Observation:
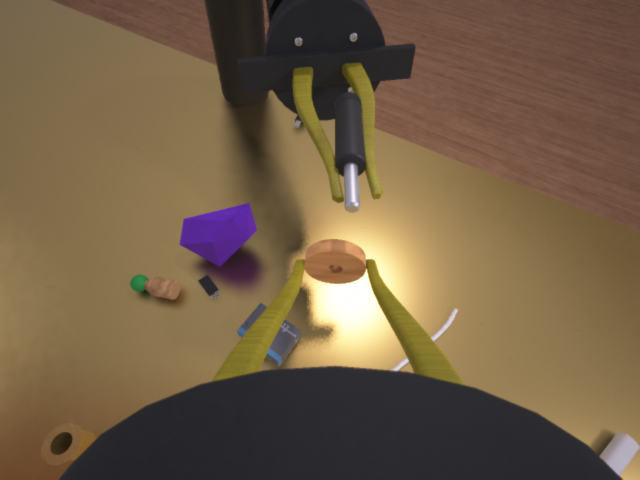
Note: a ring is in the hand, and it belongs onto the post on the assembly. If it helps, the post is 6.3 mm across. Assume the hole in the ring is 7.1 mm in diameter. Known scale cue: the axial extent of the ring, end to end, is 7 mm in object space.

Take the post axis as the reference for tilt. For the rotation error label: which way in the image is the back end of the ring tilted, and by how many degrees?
Left, 3°

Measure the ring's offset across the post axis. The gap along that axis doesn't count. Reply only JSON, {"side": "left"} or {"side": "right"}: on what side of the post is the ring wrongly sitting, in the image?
{"side": "left"}

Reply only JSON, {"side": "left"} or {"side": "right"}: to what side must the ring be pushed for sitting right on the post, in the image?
{"side": "right"}

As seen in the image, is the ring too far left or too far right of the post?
Too far left

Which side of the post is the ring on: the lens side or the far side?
the far side
